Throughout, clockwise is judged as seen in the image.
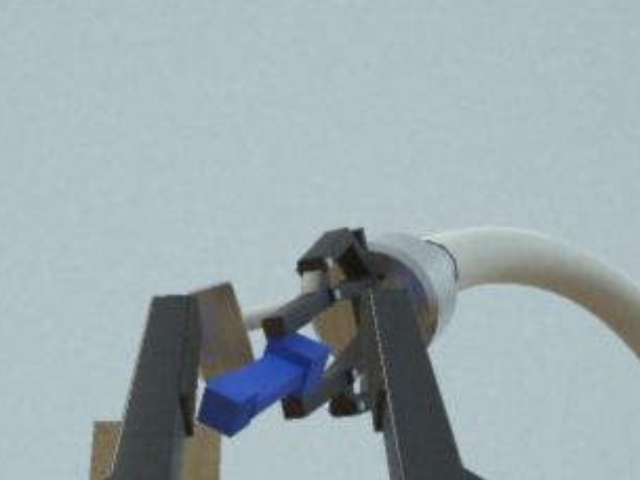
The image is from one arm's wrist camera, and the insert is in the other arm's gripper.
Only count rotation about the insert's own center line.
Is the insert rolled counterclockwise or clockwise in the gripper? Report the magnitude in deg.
clockwise, 32°
